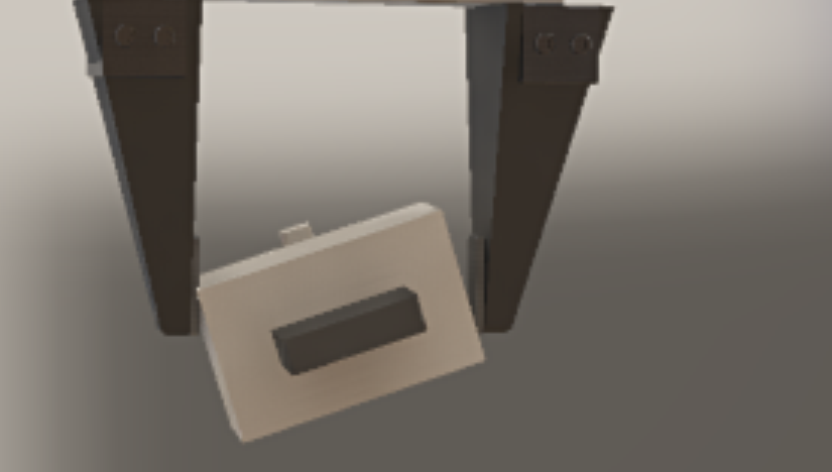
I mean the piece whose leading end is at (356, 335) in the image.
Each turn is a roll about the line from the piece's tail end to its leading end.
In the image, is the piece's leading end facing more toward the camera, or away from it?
Toward
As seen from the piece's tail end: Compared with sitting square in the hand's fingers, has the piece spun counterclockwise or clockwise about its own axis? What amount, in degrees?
Clockwise, 18.0 degrees
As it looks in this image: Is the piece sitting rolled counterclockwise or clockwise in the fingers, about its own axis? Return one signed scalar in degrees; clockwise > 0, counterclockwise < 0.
-18.0
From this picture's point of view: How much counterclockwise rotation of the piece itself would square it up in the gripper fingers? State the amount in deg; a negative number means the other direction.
-18.0
